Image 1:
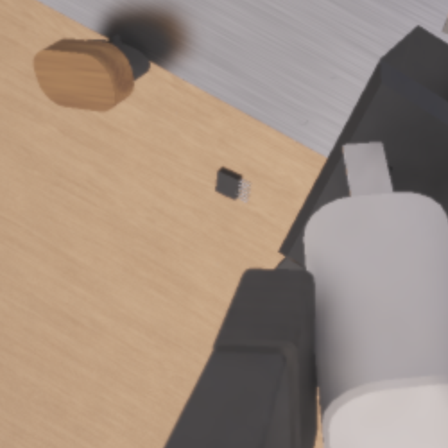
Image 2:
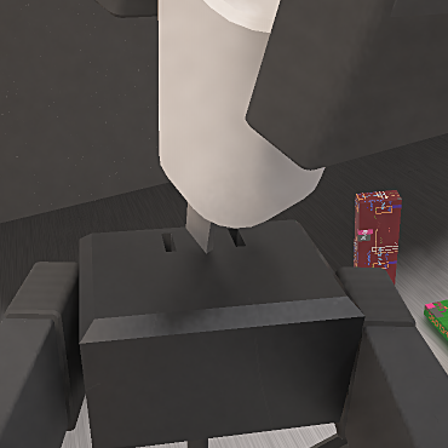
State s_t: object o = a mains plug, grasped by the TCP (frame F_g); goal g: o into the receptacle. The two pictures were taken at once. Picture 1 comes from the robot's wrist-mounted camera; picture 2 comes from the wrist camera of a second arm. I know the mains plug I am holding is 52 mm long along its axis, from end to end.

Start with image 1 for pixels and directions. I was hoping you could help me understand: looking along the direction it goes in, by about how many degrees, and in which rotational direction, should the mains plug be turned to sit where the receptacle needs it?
26° clockwise
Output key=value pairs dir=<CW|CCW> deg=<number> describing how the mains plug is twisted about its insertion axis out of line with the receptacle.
dir=CCW deg=26
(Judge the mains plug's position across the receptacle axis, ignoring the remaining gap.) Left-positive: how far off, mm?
-1.9 mm
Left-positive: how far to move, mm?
1.9 mm
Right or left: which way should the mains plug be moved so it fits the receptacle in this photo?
left
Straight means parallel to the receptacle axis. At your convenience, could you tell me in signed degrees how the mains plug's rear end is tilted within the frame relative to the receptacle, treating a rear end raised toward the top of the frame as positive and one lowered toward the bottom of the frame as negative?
-15°
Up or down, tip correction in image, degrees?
Down 15°
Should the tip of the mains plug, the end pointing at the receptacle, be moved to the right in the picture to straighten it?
Yes
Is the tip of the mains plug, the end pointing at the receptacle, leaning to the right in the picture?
No
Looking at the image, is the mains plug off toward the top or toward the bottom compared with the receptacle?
It's off toward the top of the image.
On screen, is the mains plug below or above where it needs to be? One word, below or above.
above
